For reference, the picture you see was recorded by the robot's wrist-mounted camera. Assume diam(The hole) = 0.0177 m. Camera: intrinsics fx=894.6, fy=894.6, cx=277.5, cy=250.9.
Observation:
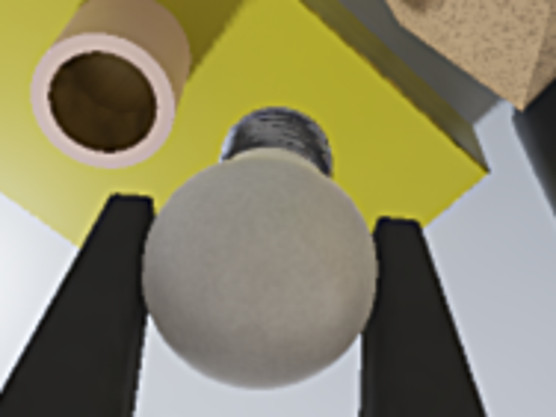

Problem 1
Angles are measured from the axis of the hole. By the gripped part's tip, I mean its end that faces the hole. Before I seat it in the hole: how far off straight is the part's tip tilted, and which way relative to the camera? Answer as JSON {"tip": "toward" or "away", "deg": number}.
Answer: {"tip": "away", "deg": 2}
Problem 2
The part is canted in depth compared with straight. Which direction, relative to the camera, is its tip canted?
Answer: Away from the camera
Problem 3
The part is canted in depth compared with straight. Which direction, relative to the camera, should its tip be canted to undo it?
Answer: Toward the camera
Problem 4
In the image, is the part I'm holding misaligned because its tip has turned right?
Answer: Yes
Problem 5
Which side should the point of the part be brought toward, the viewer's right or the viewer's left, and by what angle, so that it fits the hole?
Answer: The viewer's left, 2°
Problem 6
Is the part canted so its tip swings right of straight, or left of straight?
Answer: Right
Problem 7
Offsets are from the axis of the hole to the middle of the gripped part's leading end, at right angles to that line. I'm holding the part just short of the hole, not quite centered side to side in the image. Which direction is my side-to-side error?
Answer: Rightward.
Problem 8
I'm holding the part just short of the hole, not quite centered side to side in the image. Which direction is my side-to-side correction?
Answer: Leftward.
